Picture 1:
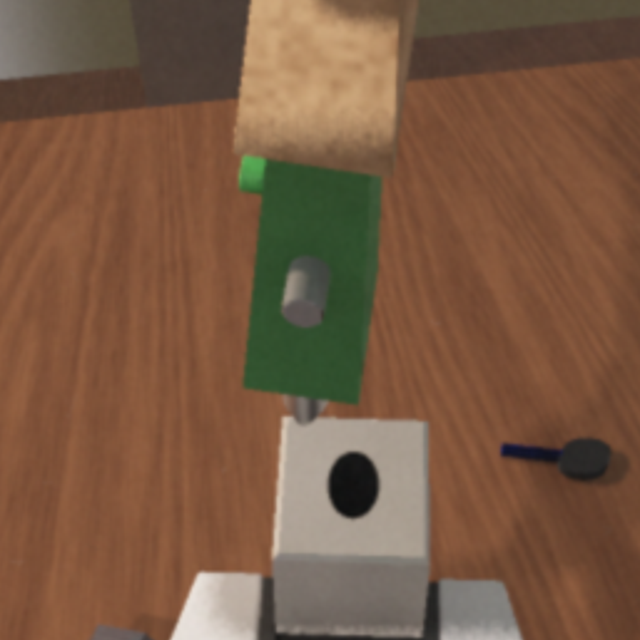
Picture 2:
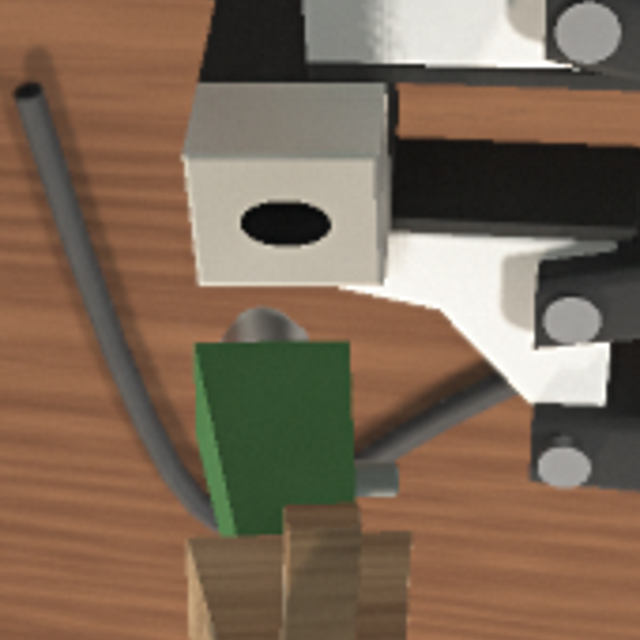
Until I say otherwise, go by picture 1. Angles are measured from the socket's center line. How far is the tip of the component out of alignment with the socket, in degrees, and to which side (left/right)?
3 degrees, left
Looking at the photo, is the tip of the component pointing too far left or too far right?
It's pointing too far left.
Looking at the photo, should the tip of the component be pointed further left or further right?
It should be pointed further right.
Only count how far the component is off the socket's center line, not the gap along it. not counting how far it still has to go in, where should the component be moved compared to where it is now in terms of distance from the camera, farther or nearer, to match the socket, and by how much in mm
nearer, 1.5 mm
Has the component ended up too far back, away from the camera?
Yes
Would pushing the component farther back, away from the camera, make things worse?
Yes
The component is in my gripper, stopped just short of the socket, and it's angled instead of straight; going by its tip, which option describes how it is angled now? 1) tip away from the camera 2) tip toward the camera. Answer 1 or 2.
1
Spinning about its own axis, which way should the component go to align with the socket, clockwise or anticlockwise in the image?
It should go anticlockwise.
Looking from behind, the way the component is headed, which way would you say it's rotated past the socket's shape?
Clockwise.
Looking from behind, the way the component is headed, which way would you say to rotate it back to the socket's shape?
Counterclockwise.
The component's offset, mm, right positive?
-3.5 mm
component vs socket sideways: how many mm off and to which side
3.5 mm, left
